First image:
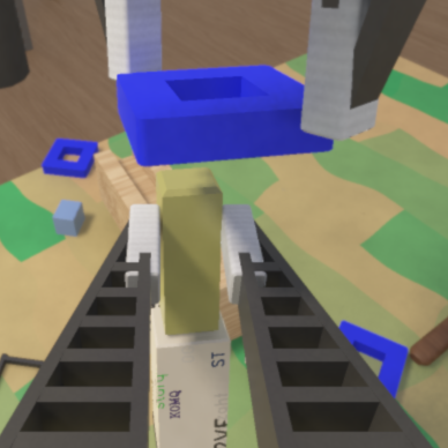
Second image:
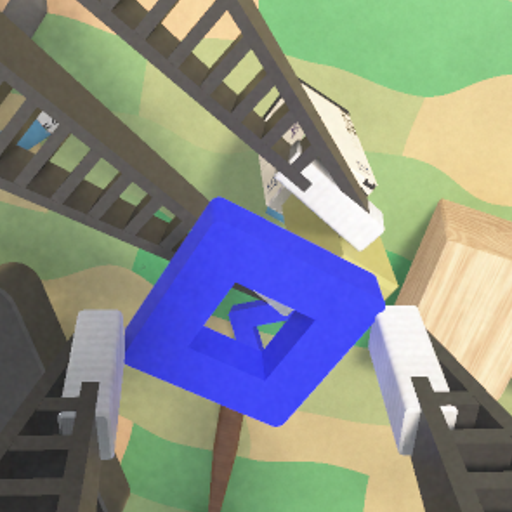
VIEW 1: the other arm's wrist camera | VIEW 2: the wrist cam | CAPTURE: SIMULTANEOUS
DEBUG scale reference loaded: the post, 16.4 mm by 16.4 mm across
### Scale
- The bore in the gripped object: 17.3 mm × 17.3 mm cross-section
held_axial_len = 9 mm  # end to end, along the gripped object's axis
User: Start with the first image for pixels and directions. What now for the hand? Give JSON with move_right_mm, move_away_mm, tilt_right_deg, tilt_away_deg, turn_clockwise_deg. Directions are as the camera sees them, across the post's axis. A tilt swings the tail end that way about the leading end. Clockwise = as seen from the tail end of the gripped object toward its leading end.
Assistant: {"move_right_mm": -6.0, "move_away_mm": 29.6, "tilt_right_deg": 0, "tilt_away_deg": 0, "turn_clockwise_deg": 3}

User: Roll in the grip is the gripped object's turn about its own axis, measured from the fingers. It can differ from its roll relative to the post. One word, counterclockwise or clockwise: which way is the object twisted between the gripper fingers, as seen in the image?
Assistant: clockwise
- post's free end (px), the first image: (187, 178)
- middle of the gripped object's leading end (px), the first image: (213, 128)
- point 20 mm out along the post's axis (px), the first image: (187, 109)
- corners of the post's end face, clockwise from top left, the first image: (161, 170), (206, 167), (216, 186), (166, 189)
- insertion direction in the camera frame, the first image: [0.02, 0.92, 0.40]
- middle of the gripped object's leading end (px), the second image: (248, 305)
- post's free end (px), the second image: (349, 298)
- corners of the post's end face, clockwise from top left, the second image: (345, 264), (390, 291), (353, 329), (308, 305)
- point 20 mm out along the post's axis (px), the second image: (364, 354)
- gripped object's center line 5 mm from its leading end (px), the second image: (249, 321)
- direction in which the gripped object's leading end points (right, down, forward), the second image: [-0.01, -0.56, 0.83]
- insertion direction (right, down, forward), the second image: [0.00, -0.56, 0.83]
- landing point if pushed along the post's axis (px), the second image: (242, 239)
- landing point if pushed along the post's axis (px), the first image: (211, 230)
